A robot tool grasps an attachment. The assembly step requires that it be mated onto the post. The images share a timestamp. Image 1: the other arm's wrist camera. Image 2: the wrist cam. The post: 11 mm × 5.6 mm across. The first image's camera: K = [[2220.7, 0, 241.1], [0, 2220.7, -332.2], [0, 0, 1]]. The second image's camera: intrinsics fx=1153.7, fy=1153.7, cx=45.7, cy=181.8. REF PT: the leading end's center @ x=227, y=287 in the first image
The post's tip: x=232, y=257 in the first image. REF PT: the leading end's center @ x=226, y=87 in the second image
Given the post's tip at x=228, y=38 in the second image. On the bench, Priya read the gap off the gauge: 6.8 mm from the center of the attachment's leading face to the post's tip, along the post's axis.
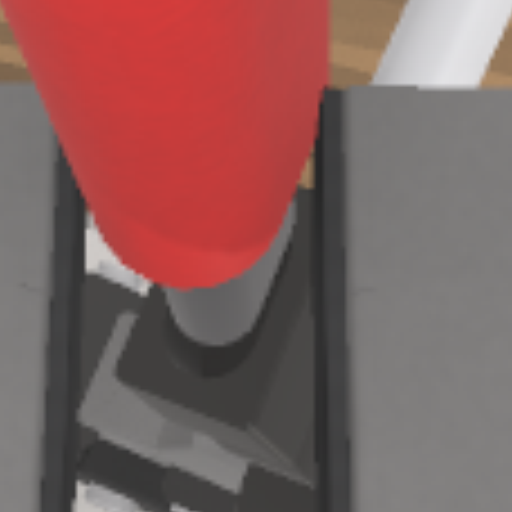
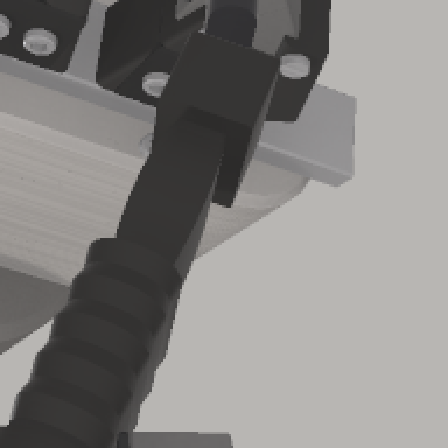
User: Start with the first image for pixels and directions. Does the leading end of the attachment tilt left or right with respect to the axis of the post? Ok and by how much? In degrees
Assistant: 14° left

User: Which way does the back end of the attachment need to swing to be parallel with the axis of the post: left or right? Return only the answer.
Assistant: left

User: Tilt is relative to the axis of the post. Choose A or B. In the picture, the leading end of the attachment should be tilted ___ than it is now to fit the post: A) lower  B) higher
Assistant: A

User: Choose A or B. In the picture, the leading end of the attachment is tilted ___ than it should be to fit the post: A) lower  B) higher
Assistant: B

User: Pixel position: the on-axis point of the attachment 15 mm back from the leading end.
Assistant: x=285, y=349

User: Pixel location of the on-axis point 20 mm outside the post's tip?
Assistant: x=242, y=313

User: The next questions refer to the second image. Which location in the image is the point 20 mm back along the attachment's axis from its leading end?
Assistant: x=165, y=224

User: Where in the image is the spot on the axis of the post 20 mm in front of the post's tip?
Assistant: x=217, y=178

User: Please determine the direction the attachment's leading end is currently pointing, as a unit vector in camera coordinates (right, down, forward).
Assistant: [0.40, -0.76, 0.51]

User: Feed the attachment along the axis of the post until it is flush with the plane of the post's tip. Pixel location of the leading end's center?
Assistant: x=230, y=43

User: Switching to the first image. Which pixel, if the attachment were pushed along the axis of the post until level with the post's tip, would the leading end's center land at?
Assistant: x=223, y=267
